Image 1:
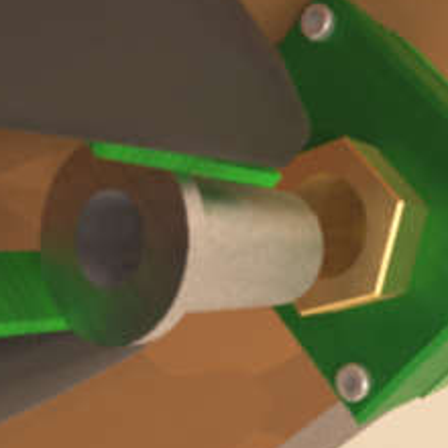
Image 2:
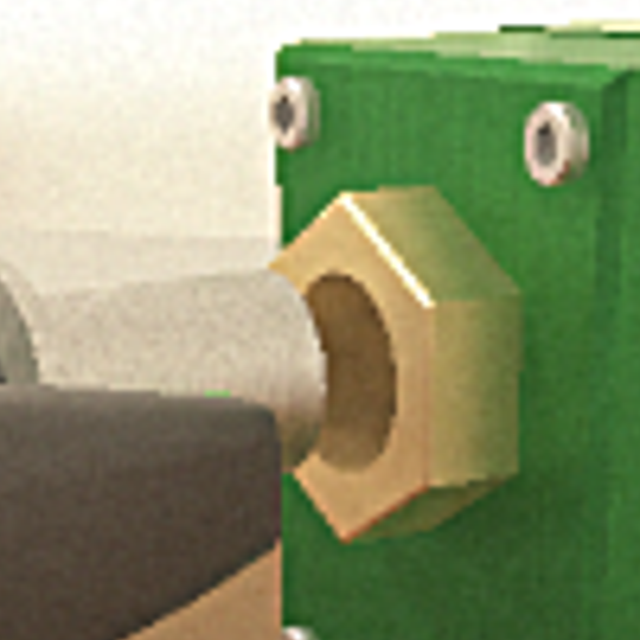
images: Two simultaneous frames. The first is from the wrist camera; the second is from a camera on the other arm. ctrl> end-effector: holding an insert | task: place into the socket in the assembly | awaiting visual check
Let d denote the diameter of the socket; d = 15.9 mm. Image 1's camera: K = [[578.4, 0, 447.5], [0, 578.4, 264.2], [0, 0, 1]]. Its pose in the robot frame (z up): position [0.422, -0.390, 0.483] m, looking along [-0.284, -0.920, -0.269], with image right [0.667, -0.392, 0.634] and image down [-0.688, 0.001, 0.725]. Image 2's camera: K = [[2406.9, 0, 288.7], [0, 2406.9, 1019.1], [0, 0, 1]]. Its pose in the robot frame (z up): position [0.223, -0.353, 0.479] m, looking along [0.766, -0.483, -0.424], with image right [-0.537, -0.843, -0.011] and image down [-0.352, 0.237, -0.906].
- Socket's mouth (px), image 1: (321, 227)
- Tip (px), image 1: (275, 247)
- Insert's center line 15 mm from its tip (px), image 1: (187, 243)
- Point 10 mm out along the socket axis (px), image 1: (277, 222)
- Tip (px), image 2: (270, 373)
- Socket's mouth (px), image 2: (341, 374)
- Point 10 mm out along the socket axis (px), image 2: (235, 388)
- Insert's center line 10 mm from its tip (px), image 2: (158, 387)
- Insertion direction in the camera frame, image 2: [0.84, -0.24, 0.48]
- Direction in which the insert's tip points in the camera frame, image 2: [0.85, -0.23, 0.48]
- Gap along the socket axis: 8.7 mm
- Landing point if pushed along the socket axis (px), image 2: (363, 361)
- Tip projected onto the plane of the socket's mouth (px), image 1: (314, 249)
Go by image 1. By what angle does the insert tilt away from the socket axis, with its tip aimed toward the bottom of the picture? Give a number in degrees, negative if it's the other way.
0
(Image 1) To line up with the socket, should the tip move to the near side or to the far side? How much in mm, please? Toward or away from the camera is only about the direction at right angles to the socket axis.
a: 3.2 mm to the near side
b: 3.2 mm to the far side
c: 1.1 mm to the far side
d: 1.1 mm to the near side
d
